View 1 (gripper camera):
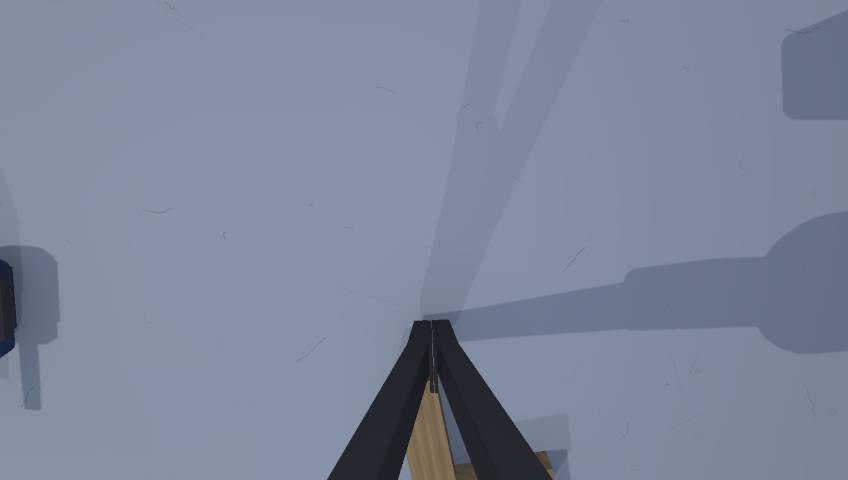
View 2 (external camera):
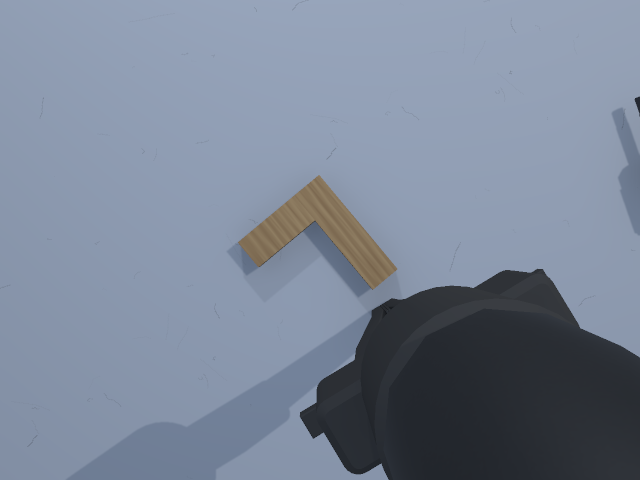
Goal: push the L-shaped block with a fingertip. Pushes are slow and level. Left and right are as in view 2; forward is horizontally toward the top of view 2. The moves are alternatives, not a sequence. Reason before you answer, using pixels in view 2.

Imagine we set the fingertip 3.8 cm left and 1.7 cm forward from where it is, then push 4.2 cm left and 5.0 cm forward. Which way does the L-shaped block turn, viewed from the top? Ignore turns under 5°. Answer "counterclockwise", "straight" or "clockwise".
Center of mass: (319, 232)
Path: (324, 285) to (255, 202)
Looking along the push, its line passes 1.8 cm left of the center of mass.
Pushing on the left turns it clockwise.
Answer: clockwise

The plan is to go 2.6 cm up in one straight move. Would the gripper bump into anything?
Path of the gripper's tip: (387, 313) to (393, 319)
Height above the table: 0.4 cm to 3.0 cm
Nothing is in the way.
Answer: No

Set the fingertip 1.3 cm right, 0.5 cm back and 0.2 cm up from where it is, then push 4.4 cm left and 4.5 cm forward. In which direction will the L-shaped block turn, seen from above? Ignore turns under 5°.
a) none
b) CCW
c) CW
Center of mass: (319, 232)
Path: (409, 322) to (335, 247)
Looking along the push, its line passes 0.1 cm right of the center of mass.
That leaves almost no lever to turn it.
Answer: a

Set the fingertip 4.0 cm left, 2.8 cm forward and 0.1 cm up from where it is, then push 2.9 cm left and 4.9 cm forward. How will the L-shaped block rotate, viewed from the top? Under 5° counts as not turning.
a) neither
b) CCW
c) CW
Center of mass: (319, 232)
Path: (321, 266) to (272, 185)
Looking along the push, its line passes 1.0 cm left of the center of mass.
Pushing on the left turns it clockwise.
Answer: c

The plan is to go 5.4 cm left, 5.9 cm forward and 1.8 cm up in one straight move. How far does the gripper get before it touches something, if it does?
Path of the gripper's tip: (387, 313) to (295, 214)
Height above the table: 0.4 cm to 2.3 cm
After 1.2 cm, a finger hits the L-shaped block at (372, 289).
Answer: About 1.2 cm
